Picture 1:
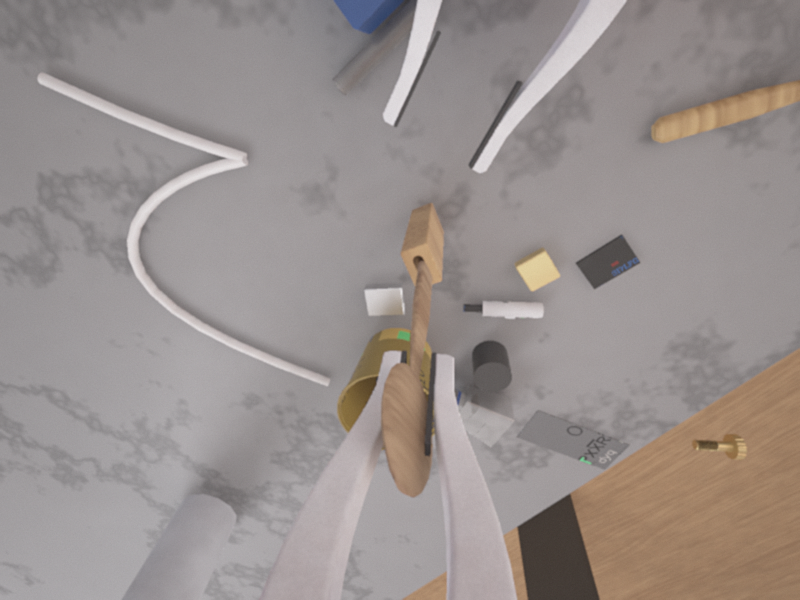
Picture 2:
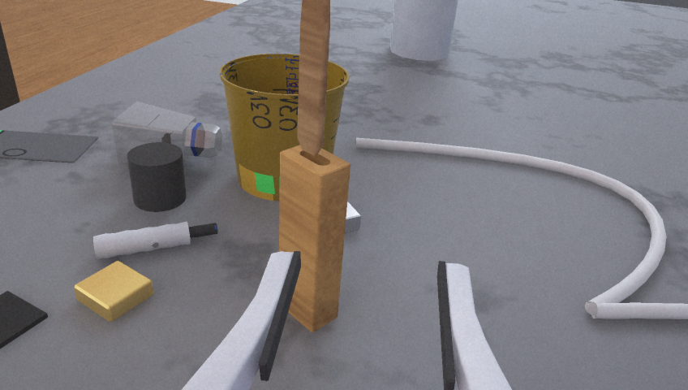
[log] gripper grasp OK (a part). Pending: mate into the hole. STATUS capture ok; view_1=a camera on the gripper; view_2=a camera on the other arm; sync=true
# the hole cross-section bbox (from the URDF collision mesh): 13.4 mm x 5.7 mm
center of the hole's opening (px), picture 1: (421, 267)
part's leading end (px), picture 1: (425, 267)
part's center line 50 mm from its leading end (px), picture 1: (420, 319)
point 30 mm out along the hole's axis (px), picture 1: (417, 295)
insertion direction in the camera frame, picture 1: [0.11, -0.49, 0.87]
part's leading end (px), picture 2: (309, 151)
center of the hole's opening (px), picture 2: (315, 157)
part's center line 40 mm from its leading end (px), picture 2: (314, 34)
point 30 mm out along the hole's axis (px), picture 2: (319, 73)
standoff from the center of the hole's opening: 3.3 mm
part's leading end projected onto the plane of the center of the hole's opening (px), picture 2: (309, 160)
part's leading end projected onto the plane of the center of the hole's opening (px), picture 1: (426, 264)
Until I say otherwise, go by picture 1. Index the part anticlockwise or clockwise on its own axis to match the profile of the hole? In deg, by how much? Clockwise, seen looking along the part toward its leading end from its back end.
clockwise, 4°
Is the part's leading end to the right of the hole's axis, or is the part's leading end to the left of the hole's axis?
right
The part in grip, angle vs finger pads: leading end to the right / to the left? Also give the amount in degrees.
left, 1°
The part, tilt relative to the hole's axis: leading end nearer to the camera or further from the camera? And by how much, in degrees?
further, 1°
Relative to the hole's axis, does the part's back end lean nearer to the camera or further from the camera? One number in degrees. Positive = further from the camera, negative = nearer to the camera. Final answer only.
-1
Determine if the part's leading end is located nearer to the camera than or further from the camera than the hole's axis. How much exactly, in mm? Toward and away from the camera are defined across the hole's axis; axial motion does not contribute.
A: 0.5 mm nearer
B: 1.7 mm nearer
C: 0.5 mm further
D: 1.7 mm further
B
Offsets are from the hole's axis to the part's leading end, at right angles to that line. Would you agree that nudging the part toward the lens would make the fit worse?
Yes
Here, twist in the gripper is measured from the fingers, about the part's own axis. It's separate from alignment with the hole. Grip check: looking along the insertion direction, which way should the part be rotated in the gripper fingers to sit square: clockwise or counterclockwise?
Clockwise
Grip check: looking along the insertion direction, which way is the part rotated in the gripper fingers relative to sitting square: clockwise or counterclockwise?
Counterclockwise
